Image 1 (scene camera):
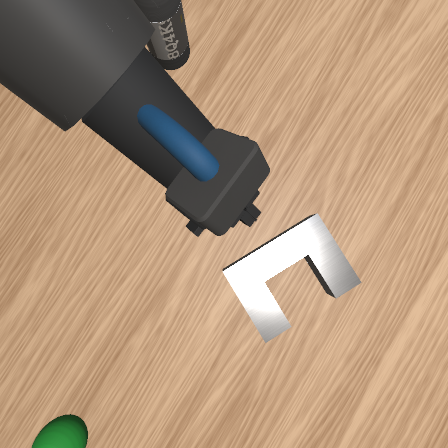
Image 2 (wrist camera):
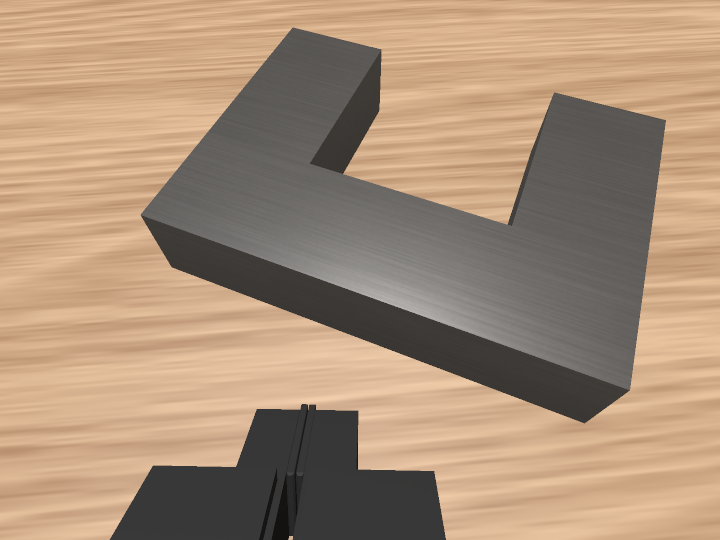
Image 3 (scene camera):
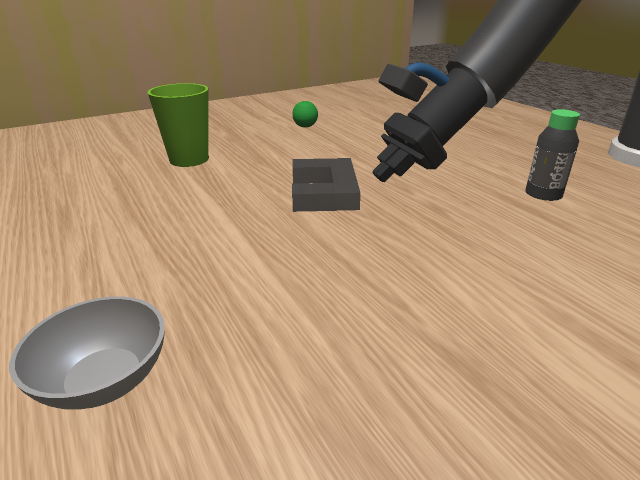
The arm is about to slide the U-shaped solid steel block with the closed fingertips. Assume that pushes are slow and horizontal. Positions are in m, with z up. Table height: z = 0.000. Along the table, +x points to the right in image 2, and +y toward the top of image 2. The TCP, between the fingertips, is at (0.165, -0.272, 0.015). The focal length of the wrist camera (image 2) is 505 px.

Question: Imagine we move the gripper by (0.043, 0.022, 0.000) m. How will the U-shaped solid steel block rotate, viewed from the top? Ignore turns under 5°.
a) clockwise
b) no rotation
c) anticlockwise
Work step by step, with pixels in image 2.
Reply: The push goes from (309, 431) to (522, 320).
In image 2, it goes mostly right.
The center of mass is at (408, 211). Projected to the push's height, it's at (409, 198).
The push's line passes below the center of mass.
Pushing right, below the center of mass, turns it counterclockwise.
Answer: c

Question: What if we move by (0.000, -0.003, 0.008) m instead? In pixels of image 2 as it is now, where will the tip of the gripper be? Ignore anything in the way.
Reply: (304, 438)

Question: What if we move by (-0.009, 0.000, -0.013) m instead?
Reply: (271, 448)
